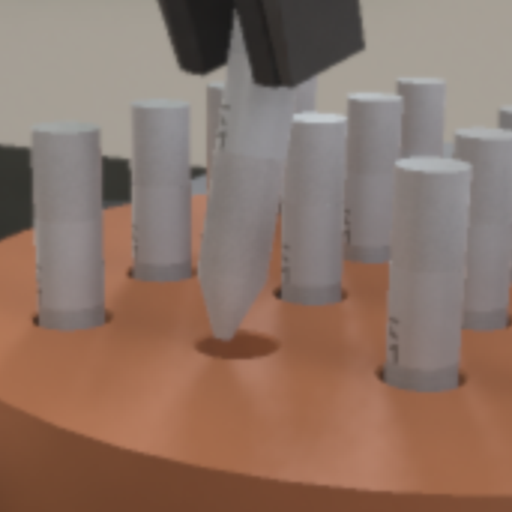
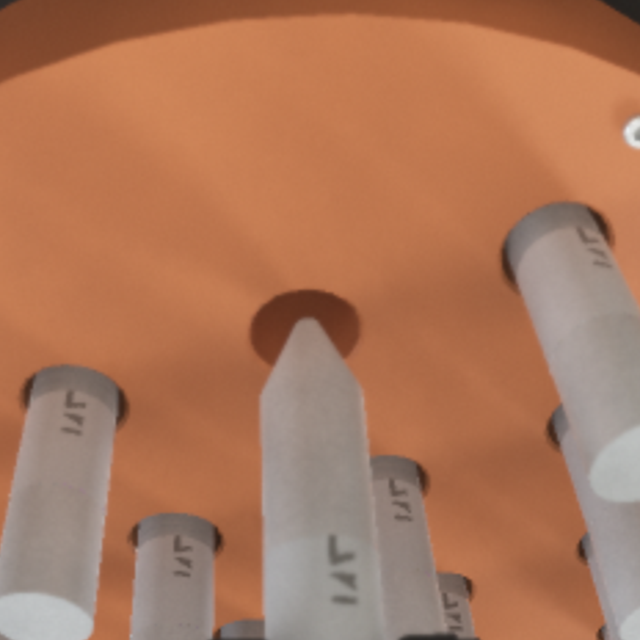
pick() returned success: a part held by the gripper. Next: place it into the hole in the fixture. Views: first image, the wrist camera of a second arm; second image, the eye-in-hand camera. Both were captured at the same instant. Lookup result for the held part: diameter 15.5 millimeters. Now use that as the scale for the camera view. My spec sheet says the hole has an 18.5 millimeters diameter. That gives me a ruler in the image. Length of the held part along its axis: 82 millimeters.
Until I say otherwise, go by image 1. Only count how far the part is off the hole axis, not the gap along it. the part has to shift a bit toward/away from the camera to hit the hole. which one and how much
away, 3.0 mm
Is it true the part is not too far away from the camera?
Yes
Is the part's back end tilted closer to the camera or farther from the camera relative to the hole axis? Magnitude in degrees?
7° farther
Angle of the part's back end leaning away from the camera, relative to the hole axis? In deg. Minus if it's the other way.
+7
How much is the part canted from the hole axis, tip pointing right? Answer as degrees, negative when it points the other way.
-8
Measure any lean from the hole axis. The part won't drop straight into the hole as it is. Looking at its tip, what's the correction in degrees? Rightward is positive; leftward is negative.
+8°
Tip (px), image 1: (222, 337)
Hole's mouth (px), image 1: (237, 344)
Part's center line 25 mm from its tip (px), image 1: (239, 226)
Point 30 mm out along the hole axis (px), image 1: (238, 214)
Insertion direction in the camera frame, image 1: [-0.03, 0.96, 0.29]
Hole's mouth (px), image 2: (305, 335)
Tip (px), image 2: (307, 326)
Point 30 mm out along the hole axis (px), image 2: (318, 473)
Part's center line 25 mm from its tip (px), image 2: (315, 460)
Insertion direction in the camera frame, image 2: [0.00, -0.54, 0.84]
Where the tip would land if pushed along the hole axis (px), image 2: (306, 315)
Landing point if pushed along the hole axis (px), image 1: (222, 348)
